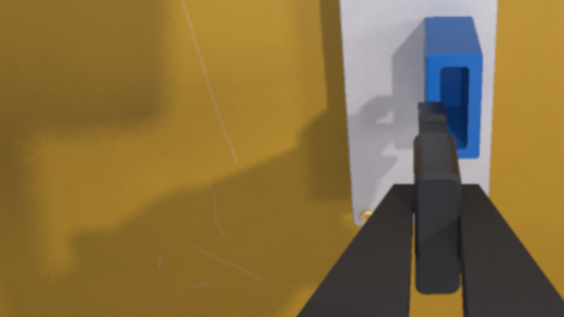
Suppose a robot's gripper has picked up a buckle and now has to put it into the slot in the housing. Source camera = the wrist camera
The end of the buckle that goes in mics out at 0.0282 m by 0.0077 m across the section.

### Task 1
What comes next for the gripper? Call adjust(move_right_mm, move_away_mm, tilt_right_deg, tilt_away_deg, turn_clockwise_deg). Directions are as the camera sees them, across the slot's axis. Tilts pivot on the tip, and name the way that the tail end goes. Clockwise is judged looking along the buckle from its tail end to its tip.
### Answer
adjust(7.9, -5.5, 0, 7, 0)

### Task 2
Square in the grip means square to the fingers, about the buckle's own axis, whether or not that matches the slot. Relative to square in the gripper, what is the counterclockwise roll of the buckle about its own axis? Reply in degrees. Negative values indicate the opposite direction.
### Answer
0

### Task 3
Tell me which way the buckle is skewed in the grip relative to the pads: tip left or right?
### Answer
left
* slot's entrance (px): (454, 109)
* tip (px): (431, 141)
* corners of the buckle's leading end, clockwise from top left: (417, 102), (444, 101), (443, 179), (418, 179)
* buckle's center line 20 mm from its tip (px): (433, 175)
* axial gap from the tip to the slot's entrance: 7.5 mm
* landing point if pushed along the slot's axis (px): (430, 127)
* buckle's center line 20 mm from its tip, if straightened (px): (434, 183)
